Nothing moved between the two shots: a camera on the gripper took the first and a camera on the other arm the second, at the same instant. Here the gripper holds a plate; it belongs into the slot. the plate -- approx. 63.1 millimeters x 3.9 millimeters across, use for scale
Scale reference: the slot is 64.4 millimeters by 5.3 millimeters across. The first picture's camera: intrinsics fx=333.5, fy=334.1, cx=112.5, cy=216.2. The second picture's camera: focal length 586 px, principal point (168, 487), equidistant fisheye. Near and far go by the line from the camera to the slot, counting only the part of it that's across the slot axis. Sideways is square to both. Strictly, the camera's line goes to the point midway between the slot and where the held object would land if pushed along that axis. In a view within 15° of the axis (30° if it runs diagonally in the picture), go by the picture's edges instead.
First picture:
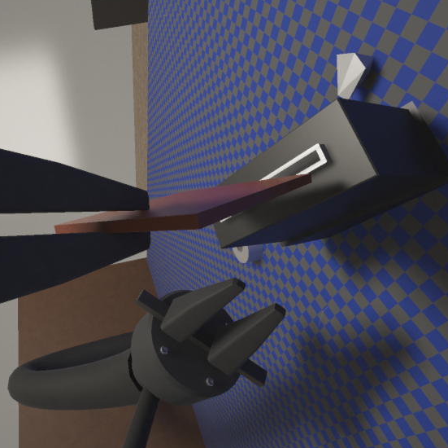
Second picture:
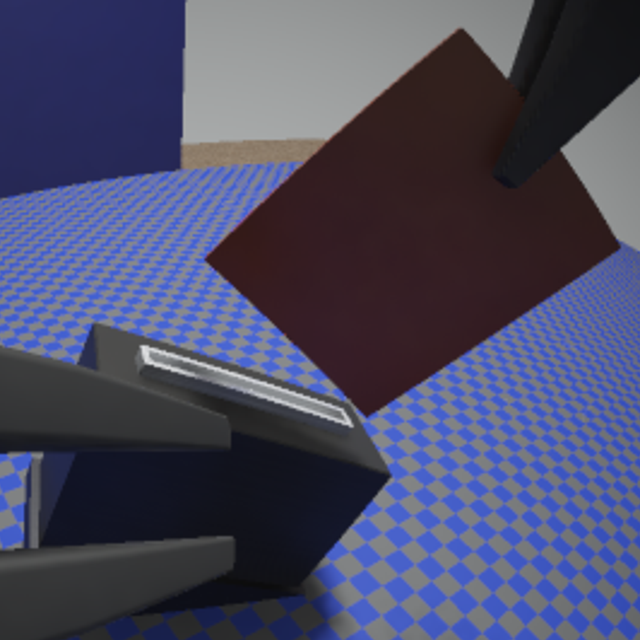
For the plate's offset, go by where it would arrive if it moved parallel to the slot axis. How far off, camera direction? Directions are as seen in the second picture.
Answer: 1.1 mm too far from the camera.

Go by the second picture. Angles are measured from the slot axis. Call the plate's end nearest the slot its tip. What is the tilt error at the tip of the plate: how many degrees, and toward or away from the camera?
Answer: 7° away from the camera

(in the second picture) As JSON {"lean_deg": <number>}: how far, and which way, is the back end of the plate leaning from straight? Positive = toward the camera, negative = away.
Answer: {"lean_deg": 7}

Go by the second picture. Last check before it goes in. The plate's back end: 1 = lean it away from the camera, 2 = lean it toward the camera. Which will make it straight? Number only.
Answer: 1

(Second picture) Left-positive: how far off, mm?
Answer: -1.6 mm

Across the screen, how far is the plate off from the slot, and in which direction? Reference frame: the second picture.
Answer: 1.6 mm to the right

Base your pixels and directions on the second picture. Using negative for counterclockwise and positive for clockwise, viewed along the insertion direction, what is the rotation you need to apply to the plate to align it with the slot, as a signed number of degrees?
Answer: -21°

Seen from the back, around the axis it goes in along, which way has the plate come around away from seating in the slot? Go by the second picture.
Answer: Clockwise

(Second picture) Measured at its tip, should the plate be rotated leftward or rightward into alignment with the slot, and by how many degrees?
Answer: Rightward, 19°

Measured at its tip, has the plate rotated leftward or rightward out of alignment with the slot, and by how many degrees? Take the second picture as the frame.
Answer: Leftward, 19°
